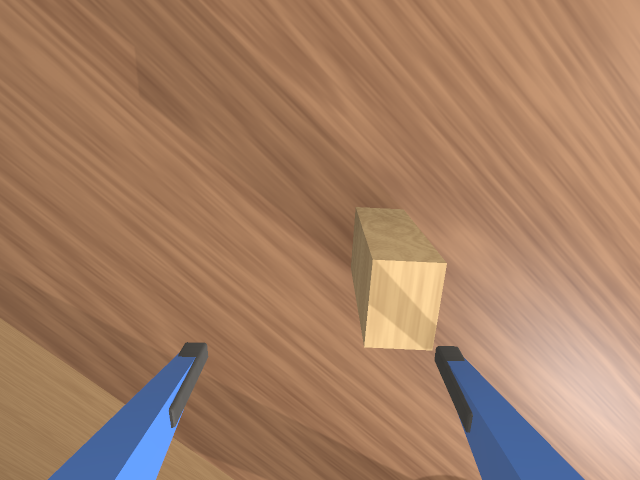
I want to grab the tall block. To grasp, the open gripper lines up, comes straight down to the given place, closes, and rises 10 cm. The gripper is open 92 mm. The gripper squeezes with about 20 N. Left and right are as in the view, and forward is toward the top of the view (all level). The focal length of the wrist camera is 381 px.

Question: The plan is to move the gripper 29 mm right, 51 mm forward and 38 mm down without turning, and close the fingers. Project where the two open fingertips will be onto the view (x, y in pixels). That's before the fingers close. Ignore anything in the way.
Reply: (284, 205) and (485, 208)

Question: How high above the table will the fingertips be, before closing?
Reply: 48 mm

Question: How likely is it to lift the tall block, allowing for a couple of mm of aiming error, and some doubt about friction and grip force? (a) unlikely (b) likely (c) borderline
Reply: a

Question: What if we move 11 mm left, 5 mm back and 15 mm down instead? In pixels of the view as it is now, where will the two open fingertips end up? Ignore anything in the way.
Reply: (195, 339) and (401, 342)

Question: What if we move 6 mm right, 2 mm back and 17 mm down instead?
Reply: (232, 330) and (436, 333)

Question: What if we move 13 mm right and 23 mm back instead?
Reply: (243, 396) and (460, 399)

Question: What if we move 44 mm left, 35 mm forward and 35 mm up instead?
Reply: (13, 318) and (328, 322)

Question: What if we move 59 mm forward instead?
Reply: (192, 208) and (450, 211)

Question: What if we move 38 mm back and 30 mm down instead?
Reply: (231, 378) and (411, 381)

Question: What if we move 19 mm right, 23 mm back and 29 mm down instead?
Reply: (267, 354) and (452, 357)

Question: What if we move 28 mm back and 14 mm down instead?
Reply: (222, 383) and (420, 387)
